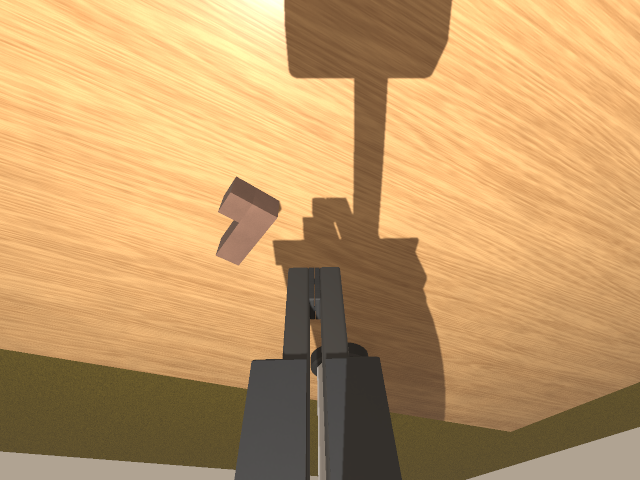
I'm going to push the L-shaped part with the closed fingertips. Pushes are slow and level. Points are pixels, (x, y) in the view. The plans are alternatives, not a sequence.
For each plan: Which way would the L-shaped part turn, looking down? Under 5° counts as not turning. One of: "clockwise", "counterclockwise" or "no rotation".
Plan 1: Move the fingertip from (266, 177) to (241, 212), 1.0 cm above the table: counterclockwise
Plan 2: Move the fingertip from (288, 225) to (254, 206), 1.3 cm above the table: counterclockwise
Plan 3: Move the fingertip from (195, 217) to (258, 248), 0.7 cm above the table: counterclockwise
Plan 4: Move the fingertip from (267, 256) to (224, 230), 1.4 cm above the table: clockwise
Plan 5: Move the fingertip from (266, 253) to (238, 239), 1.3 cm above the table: clockwise
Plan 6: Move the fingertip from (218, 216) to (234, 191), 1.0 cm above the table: clockwise
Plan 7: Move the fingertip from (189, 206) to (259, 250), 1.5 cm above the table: counterclockwise
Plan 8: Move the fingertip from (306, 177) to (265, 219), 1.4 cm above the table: clockwise
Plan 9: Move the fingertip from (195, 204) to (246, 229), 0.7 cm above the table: counterclockwise
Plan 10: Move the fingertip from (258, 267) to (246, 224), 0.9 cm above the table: clockwise
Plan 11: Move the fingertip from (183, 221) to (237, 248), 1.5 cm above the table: counterclockwise
